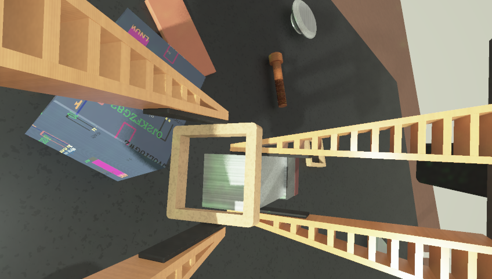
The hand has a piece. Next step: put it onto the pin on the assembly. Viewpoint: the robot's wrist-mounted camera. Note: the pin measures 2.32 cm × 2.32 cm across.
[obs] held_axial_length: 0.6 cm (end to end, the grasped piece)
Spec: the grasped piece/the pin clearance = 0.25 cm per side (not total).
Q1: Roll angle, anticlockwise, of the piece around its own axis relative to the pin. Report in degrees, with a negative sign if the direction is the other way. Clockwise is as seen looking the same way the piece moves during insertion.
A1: +2
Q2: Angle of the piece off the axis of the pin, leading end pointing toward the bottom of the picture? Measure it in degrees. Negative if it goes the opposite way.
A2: +6
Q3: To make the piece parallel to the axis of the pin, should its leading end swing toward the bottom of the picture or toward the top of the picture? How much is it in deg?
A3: up, 6°
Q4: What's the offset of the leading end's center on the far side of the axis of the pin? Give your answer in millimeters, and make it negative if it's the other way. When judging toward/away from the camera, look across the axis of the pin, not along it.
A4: -2.2
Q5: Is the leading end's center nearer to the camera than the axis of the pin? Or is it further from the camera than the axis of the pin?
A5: nearer
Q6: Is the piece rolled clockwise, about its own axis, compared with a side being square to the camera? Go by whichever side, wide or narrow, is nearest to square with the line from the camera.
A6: no
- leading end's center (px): (217, 173)
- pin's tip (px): (227, 182)
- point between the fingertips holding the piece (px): (216, 172)
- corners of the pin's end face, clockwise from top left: (204, 153), (253, 155), (251, 212), (202, 206)
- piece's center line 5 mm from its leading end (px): (211, 172)
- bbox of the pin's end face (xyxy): [202, 153, 253, 212]
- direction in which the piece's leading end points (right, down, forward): [0.40, 0.15, 0.91]
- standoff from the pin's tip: 11.2 mm
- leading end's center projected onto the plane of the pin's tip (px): (230, 171)
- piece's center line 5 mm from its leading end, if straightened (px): (211, 173)
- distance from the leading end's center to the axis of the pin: 4.7 mm
